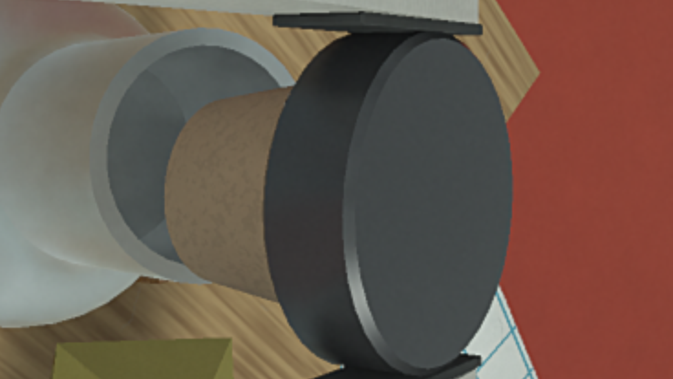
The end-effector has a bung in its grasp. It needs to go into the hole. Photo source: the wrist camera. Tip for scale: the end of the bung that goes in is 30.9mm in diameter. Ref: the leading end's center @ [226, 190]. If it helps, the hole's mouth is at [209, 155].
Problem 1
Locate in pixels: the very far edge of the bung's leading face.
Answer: [280, 191]
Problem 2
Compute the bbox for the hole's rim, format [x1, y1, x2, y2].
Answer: [106, 45, 300, 265]
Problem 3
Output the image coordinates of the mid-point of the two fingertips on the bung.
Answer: [441, 193]
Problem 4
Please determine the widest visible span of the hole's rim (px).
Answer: 221 px
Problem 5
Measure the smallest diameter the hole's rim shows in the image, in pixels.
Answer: 193 px
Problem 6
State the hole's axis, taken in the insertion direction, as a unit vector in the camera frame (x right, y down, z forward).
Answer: [-0.67, 0.03, 0.74]
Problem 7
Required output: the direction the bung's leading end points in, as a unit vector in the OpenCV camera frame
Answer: [-0.88, 0.00, 0.47]
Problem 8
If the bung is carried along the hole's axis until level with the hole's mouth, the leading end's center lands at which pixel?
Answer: [204, 188]
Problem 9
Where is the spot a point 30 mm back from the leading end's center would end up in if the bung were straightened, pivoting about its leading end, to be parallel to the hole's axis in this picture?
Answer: [357, 198]
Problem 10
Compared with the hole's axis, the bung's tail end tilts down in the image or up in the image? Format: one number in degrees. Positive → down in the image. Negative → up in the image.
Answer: +0.1
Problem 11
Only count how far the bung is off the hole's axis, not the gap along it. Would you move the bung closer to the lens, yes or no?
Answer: No
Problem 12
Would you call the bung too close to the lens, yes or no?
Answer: Yes
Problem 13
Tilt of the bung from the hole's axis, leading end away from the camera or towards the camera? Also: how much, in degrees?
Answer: Towards, 20.0°
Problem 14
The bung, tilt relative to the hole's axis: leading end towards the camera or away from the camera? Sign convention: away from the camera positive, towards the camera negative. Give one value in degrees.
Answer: -20.0
